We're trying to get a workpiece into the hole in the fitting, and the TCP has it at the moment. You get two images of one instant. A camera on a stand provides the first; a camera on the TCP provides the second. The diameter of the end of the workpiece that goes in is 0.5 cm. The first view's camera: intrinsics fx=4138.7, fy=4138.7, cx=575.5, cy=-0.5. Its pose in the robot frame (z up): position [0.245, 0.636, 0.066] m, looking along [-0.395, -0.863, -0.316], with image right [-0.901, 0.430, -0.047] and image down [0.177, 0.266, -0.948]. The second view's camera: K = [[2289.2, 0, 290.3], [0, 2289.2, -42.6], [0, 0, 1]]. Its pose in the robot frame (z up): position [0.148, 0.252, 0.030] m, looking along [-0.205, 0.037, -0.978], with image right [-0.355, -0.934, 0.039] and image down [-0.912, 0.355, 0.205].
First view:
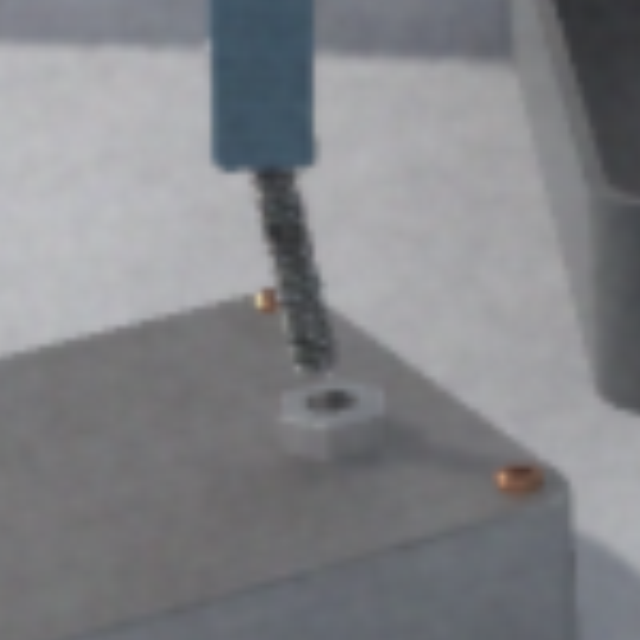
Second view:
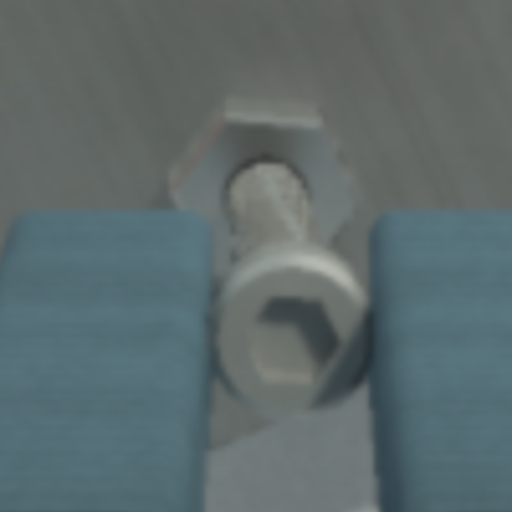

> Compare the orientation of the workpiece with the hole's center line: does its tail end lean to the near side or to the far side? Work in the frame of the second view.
Near side
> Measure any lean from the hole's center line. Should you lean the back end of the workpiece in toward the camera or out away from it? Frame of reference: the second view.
away
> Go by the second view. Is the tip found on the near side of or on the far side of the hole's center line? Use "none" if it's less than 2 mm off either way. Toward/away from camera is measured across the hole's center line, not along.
none
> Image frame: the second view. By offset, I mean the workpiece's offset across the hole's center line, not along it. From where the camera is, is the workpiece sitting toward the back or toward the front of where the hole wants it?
front
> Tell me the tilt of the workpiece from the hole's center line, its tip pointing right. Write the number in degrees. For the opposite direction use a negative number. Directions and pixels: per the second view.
-1
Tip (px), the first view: [317, 368]
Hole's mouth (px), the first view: [330, 401]
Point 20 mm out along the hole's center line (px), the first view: [317, 223]
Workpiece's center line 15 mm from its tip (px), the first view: [286, 236]
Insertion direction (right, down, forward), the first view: [0.05, 0.95, 0.32]
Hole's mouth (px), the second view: [265, 199]
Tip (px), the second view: [266, 201]
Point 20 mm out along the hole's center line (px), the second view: [276, 311]
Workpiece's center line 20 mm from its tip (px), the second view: [278, 265]
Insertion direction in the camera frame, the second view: [-0.04, -0.20, 0.98]
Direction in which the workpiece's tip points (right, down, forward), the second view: [-0.04, -0.06, 1.00]
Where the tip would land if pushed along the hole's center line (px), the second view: [264, 182]
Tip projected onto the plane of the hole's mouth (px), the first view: [319, 402]
